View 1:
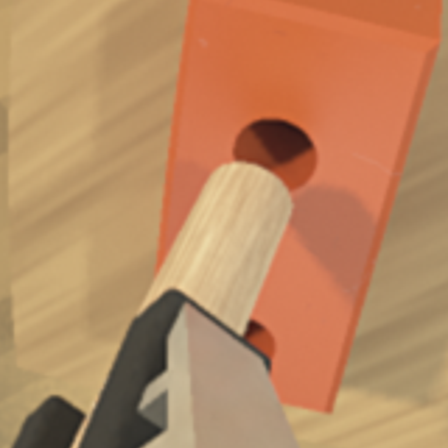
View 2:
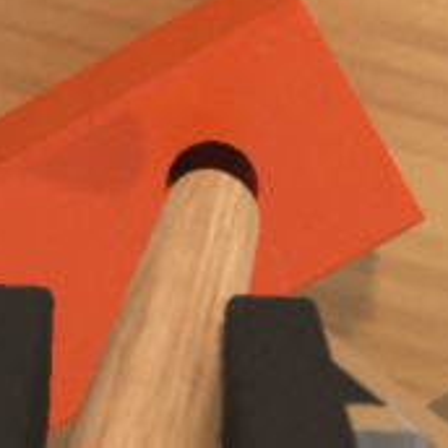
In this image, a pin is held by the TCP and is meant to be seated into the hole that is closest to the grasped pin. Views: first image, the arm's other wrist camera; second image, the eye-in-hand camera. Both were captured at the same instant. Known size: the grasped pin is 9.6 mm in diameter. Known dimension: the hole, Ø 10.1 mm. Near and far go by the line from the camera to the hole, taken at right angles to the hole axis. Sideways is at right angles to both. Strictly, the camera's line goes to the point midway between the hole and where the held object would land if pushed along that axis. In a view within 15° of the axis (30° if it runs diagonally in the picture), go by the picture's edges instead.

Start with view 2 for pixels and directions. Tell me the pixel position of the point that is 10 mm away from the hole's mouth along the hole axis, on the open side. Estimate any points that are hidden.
(217, 230)

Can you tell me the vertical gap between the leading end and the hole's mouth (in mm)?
10 mm

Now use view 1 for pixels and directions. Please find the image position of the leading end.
(248, 198)

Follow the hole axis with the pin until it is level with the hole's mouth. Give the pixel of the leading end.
(265, 154)

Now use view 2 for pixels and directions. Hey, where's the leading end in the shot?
(210, 218)

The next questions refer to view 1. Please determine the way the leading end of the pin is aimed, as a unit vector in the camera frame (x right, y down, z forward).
[0.15, -0.61, 0.78]

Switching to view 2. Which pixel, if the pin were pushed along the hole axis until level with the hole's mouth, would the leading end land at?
(206, 178)

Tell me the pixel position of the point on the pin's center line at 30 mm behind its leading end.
(154, 411)

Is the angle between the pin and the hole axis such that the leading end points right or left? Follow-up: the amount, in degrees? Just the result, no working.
right, 10°

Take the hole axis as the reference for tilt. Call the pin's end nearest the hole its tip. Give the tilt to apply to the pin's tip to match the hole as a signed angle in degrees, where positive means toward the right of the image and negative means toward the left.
-10°

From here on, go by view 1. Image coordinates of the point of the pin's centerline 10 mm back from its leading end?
(219, 262)

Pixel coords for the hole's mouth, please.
(274, 156)

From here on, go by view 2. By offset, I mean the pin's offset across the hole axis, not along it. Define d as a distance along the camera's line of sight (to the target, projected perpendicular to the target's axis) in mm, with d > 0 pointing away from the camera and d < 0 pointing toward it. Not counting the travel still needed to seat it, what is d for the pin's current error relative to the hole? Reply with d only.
-1

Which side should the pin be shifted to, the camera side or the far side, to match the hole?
The far side, 1 mm.

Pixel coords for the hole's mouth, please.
(211, 187)
